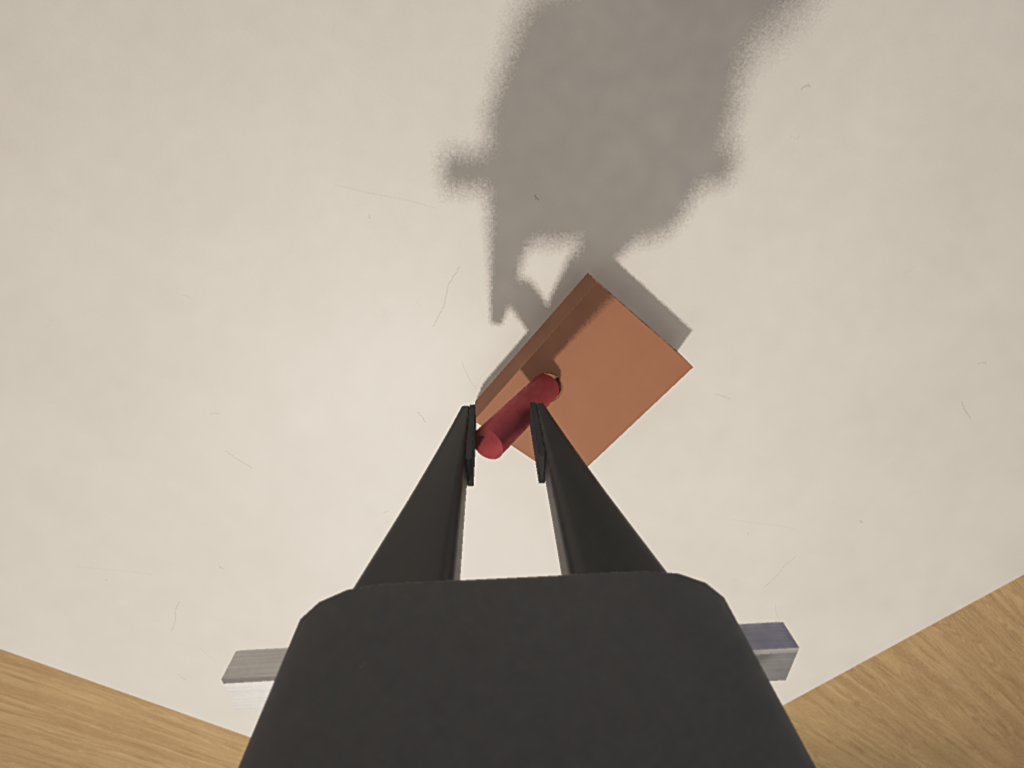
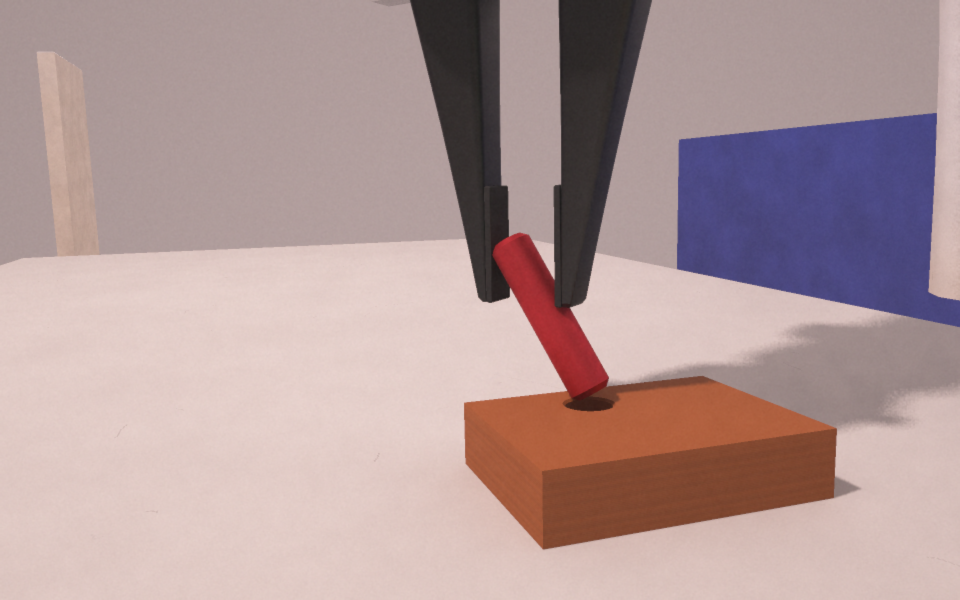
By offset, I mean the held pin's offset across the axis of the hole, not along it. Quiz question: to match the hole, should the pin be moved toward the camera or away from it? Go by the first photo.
Away from it
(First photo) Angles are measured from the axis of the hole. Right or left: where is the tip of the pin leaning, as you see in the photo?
right
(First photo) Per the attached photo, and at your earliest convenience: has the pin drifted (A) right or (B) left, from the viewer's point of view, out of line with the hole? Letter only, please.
A
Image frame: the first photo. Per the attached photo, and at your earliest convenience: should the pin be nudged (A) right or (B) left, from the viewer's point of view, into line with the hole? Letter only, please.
B
